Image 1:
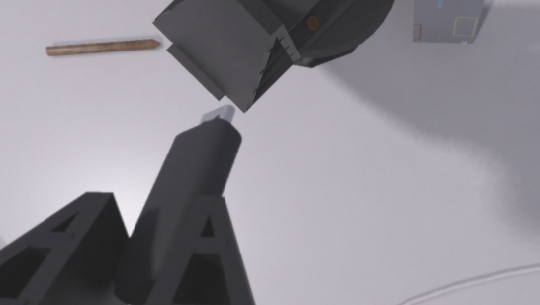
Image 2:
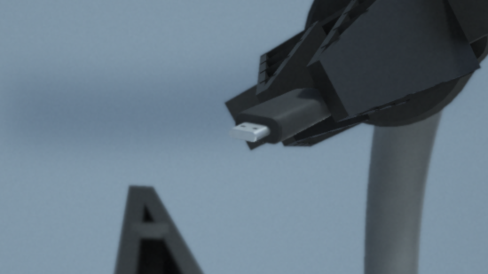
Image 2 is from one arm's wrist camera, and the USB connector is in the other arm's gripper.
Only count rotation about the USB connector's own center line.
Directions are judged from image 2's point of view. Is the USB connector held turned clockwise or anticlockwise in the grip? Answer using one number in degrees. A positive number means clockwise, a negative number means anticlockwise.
32
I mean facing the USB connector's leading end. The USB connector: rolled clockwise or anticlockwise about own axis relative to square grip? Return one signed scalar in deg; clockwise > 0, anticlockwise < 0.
32
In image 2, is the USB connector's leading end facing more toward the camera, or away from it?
Toward
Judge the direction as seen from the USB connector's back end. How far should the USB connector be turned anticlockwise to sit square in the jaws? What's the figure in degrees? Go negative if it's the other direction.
-32
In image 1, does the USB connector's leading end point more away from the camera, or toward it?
Away
